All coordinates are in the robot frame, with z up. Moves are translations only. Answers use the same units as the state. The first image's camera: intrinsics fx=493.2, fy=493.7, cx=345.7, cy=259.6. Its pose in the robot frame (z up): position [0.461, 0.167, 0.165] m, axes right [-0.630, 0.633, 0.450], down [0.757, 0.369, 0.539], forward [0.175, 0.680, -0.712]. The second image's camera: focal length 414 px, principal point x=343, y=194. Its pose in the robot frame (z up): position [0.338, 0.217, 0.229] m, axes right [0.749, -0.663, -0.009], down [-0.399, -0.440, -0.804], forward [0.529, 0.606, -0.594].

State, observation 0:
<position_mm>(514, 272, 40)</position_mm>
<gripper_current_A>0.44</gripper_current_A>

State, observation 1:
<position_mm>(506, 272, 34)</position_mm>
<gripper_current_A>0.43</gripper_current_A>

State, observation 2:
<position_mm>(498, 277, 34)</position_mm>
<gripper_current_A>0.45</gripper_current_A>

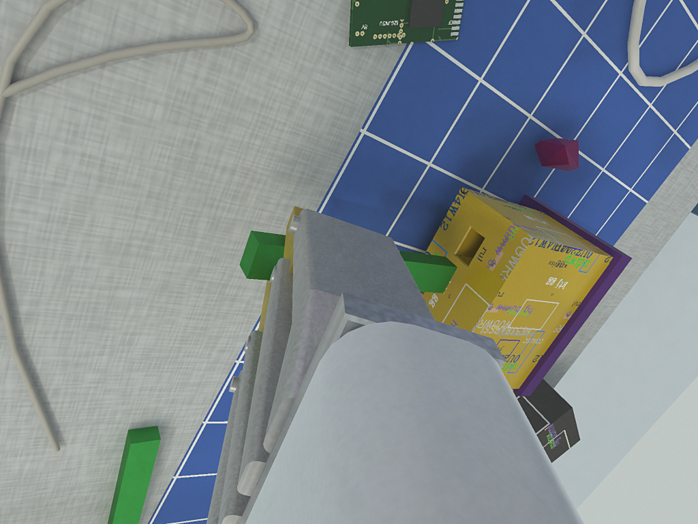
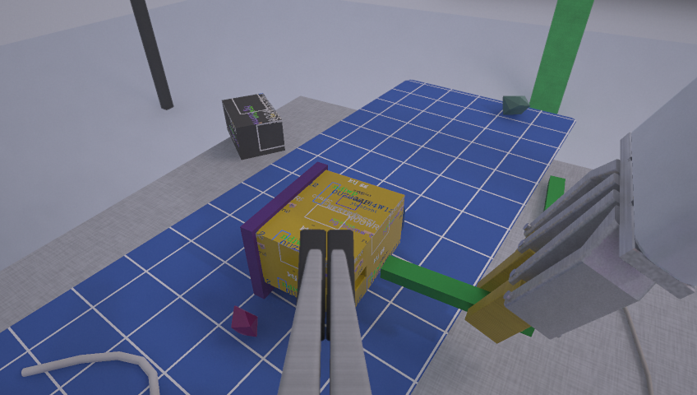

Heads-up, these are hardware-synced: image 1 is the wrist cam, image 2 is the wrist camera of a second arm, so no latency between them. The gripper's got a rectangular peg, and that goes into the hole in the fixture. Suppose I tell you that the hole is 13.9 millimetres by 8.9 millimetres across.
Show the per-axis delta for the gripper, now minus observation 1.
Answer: (-8, 5, 0)
